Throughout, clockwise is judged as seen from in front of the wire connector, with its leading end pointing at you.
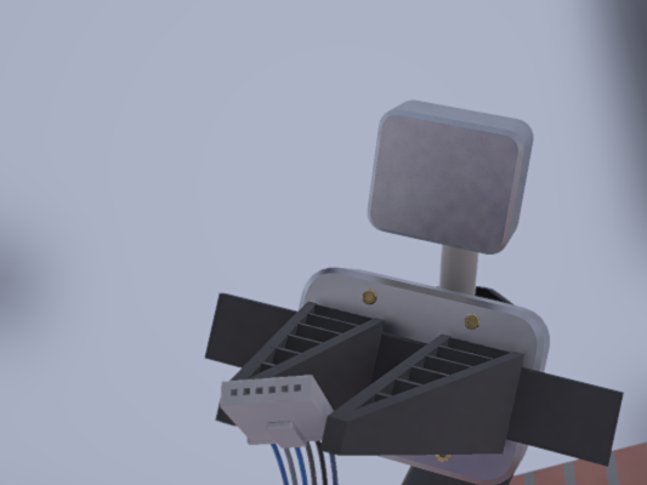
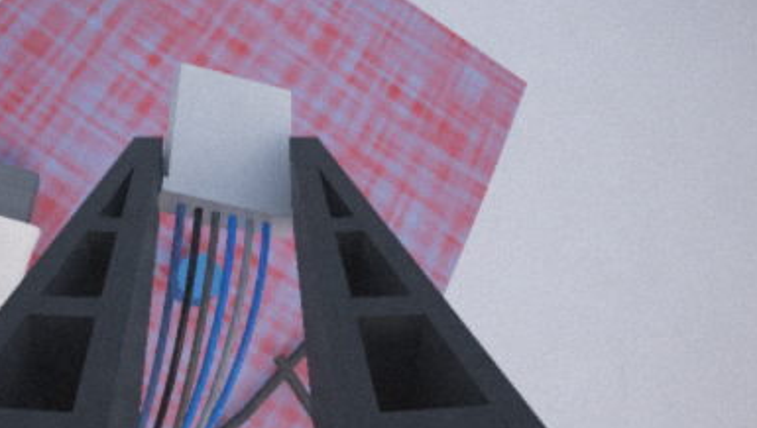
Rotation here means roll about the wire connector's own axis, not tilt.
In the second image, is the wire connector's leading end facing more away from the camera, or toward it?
away
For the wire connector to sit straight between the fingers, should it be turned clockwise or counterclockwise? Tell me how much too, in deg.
18 degrees clockwise
